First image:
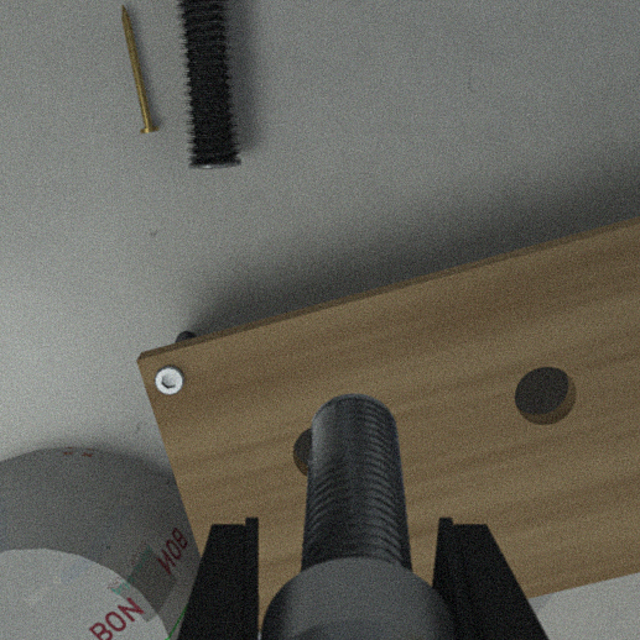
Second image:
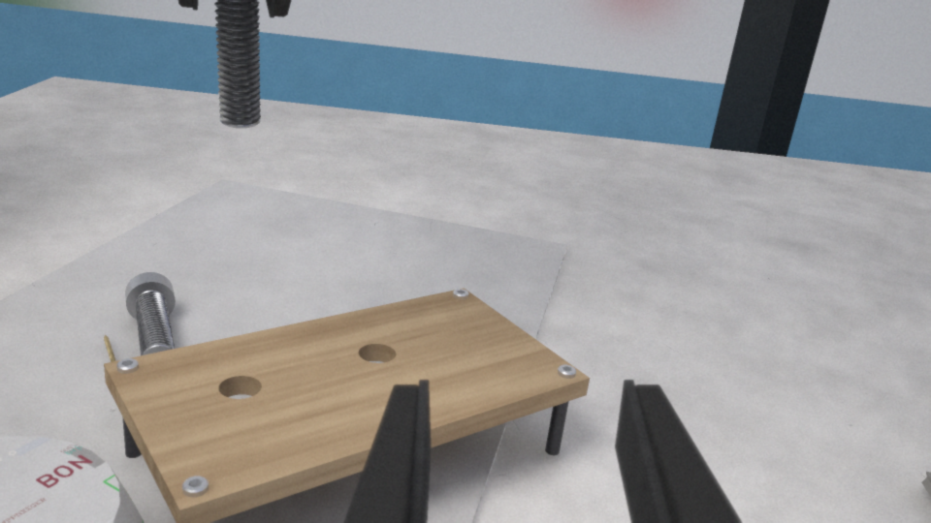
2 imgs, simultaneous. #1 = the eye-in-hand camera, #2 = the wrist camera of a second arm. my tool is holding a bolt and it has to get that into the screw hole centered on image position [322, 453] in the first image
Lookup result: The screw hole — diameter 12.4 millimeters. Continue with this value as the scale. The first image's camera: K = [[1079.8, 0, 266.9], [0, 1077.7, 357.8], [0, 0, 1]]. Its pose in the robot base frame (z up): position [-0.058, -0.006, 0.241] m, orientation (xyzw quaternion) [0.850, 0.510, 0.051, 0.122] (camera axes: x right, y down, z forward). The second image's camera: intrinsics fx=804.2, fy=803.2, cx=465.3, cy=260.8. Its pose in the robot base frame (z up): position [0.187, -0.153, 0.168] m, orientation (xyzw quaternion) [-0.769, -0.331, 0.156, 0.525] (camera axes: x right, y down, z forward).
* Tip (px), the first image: x=354, y=431
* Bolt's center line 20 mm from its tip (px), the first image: x=355, y=507
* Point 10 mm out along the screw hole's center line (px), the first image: x=323, y=470
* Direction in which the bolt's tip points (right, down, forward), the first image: [0.07, -0.39, 0.92]
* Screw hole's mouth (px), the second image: x=240, y=387
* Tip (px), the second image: x=240, y=121
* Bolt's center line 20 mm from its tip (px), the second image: x=238, y=54
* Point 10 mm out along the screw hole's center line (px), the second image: x=240, y=358
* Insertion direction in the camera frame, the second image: [-0.11, 0.91, 0.40]
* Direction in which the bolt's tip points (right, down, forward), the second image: [-0.12, 0.85, 0.52]
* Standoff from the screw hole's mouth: 72.6 mm
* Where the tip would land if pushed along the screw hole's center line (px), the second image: x=241, y=337
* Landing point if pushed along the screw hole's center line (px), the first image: x=339, y=312

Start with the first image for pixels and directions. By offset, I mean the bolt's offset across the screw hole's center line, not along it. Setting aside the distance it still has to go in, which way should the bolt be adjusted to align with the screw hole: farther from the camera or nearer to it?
Farther

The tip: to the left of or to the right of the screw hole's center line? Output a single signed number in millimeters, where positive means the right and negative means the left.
5.3

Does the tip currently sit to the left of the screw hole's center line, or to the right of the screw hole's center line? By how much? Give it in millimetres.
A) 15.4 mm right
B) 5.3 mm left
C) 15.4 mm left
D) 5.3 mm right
D

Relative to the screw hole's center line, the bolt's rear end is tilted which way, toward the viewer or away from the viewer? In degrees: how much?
Away, 7 degrees

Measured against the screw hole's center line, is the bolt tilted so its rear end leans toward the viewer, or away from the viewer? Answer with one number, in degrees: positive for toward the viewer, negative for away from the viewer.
-7

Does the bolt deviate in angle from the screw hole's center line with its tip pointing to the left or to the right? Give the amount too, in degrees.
Right, 2 degrees
